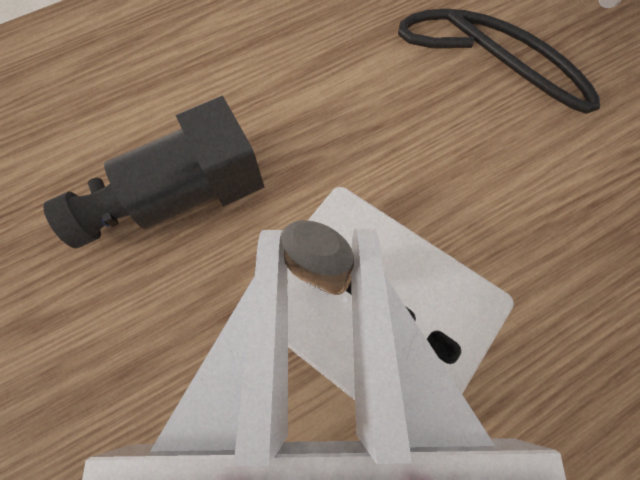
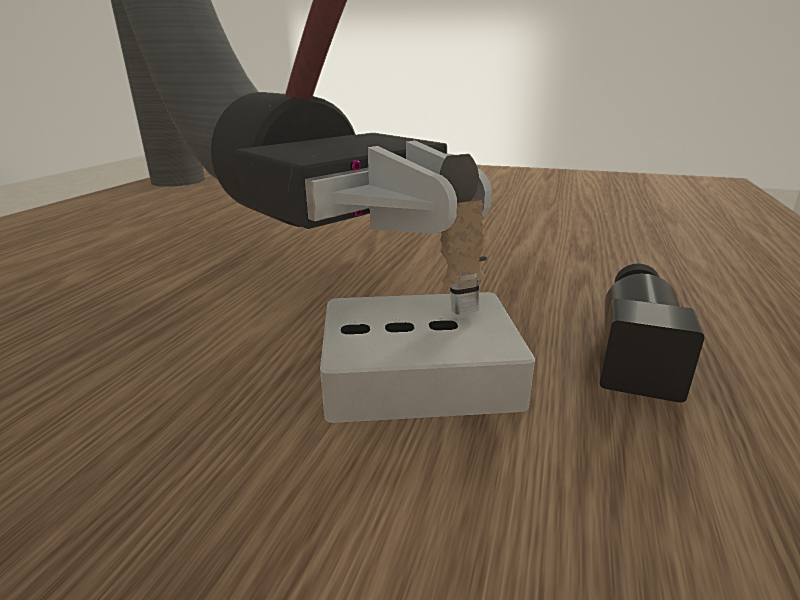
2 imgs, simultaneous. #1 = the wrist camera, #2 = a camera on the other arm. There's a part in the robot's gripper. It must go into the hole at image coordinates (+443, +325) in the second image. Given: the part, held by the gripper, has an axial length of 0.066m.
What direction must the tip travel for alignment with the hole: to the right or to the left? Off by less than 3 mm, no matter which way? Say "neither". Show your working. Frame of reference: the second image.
Tip at (465, 310), hole at (443, 325)
Gap along the axis ≈ 3.3 mm
Pushed straight in, it lands at (465, 316)
Its miss has a component of 21.4 px to the right
Scale that way ≈ 2.3 px/mm
Offset = 21.4 / 2.3 = 9.3 mm
Answer: Left
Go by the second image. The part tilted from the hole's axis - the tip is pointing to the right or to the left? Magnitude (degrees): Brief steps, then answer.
Tip at (465, 310)
50 mm back along its center line: (460, 195)
If it were straight, that would be at (471, 198)
The difference has a component of 11.7 px to the left
At about 2.49 px/mm, that's 11.7 / 2.49 = 4.7 mm
Its back end leans asin(4.7 / 50) = 5° that way, so its tip points to the right
Answer: 5 deg right
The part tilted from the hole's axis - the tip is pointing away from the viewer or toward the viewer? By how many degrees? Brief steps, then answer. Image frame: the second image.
If it were straight, the part would be seen about 64° from end-on
It's seen about 69° from end-on
Its back end leans 69 - 64 = 5° away from the viewer, so its tip points toward the viewer
Answer: 5 deg toward
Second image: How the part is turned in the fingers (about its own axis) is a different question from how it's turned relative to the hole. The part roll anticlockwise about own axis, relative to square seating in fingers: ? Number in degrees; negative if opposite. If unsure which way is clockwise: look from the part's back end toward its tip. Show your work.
Across its tip, its midline runs from (453, 312) to (477, 307)
Square in the fingers, that would run from (456, 314) to (473, 306)
So it's rolled about 26° clockwise
Answer: -26
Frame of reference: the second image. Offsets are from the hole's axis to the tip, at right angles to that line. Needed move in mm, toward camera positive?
9.0 mm
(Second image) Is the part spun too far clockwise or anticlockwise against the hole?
anticlockwise
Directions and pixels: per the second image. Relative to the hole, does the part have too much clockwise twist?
No.
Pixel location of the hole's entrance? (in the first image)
(356, 284)
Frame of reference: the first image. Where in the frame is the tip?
(321, 280)
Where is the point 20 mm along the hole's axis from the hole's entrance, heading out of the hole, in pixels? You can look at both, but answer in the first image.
(361, 269)
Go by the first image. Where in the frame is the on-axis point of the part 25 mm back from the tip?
(320, 270)
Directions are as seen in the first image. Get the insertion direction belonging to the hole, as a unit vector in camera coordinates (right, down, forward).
[0.02, 0.34, 0.94]
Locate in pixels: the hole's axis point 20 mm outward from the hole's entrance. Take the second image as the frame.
(444, 282)
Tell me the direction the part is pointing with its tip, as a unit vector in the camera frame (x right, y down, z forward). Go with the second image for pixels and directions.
[0.09, 0.94, 0.32]
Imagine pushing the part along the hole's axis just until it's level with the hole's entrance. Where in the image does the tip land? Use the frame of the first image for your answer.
(322, 282)
